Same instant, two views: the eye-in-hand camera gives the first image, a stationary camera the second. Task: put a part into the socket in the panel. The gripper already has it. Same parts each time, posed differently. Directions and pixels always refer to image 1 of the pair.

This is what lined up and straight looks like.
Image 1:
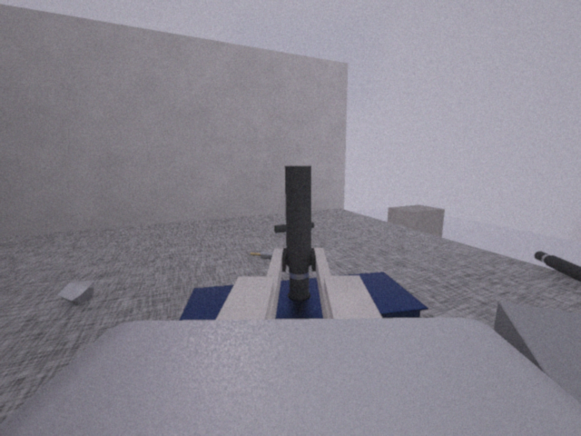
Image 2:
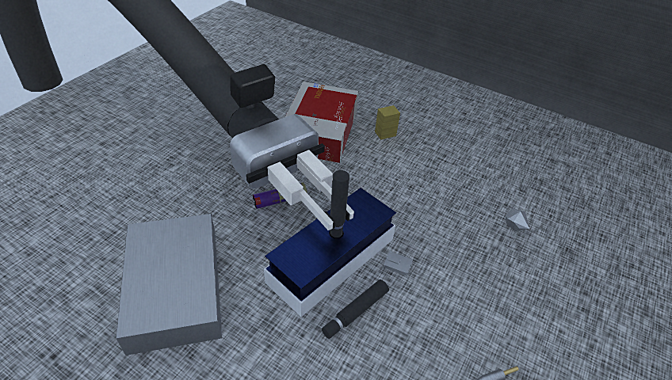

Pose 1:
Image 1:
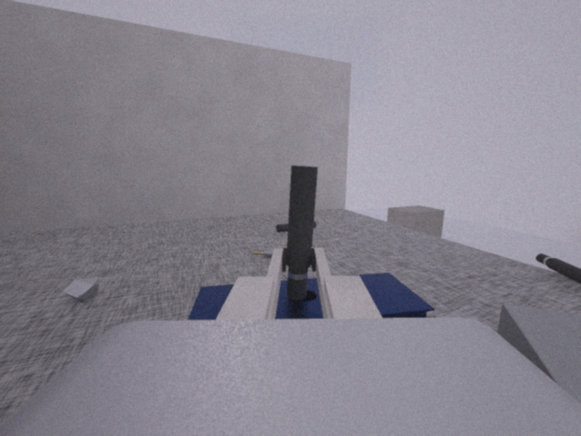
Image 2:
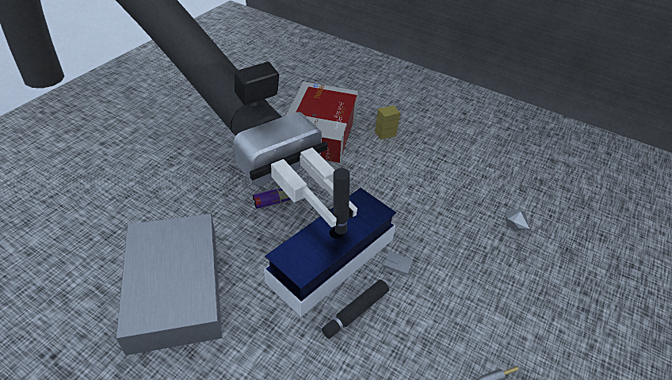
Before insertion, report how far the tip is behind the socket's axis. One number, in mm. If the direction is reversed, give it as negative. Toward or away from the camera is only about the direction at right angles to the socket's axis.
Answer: -1
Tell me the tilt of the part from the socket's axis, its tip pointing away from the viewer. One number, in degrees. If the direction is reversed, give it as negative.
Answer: 1
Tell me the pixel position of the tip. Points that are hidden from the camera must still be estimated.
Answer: (296, 294)
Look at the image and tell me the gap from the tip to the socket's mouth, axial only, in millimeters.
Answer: 0 mm

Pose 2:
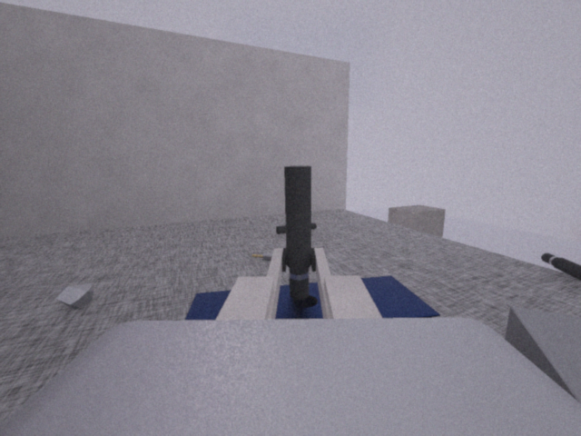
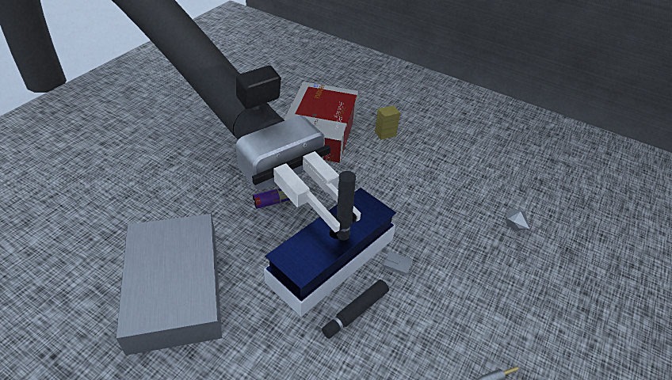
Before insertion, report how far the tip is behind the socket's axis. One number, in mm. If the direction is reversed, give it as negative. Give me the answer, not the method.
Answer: 7
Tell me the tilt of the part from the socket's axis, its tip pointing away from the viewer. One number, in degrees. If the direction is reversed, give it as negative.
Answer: 2
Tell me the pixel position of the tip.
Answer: (299, 294)
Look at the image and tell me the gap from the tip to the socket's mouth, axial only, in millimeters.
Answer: 0 mm

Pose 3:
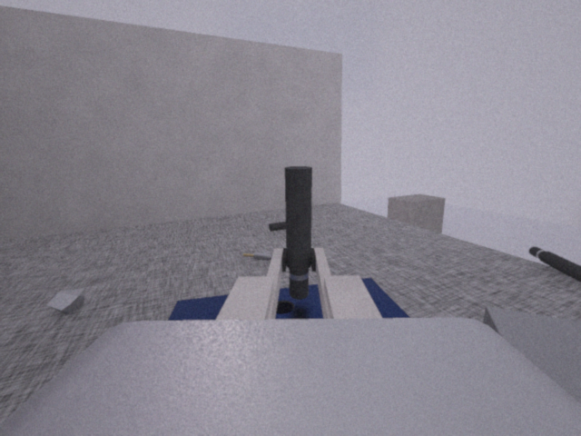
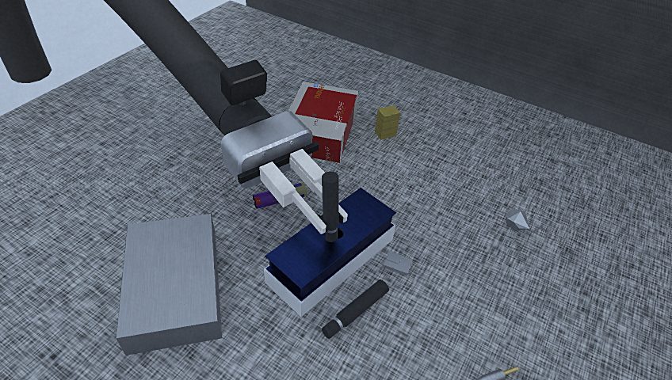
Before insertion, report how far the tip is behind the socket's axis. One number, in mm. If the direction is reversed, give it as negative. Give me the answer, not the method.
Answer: 5
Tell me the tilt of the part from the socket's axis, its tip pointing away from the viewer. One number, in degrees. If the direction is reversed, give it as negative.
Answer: 4
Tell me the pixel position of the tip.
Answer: (299, 294)
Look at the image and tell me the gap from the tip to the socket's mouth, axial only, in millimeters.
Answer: 6 mm

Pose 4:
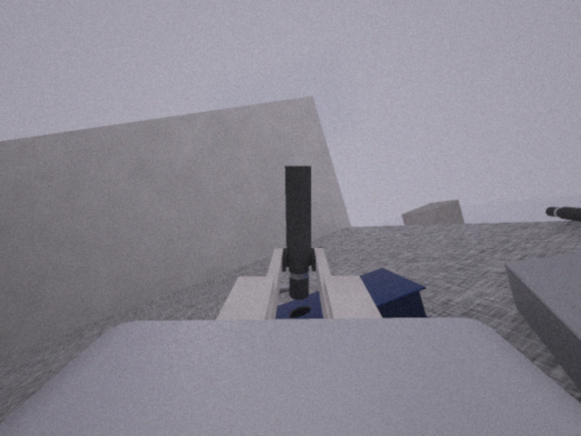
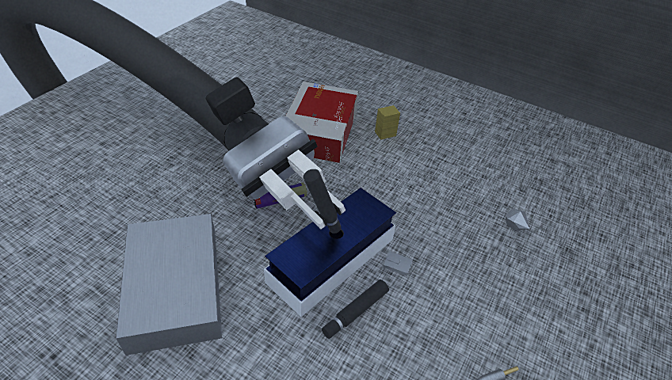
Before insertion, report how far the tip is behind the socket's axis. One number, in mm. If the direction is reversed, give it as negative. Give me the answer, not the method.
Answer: 1
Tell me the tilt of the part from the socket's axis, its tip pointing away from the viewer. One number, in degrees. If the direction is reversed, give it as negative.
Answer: 10
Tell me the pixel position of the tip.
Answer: (299, 295)
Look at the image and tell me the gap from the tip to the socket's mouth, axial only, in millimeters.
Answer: 10 mm

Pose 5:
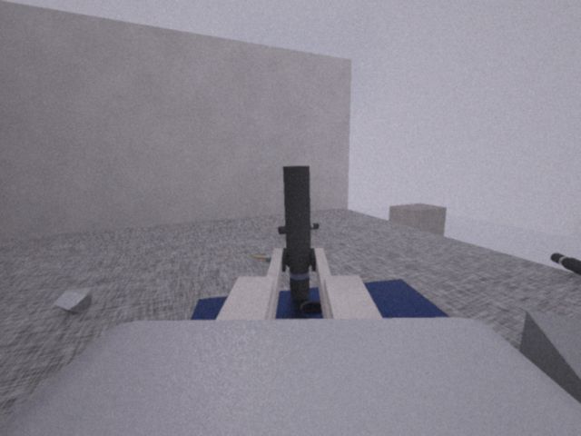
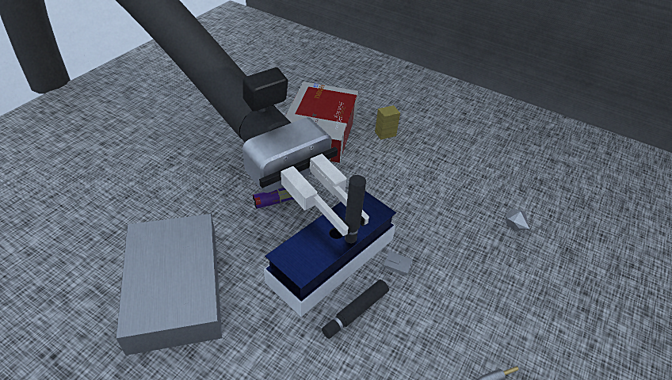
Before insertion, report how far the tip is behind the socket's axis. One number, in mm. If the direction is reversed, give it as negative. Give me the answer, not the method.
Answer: 14
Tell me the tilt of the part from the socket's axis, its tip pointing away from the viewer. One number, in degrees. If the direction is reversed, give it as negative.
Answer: 1
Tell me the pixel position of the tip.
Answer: (299, 295)
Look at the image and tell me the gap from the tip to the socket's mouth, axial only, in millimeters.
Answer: 0 mm
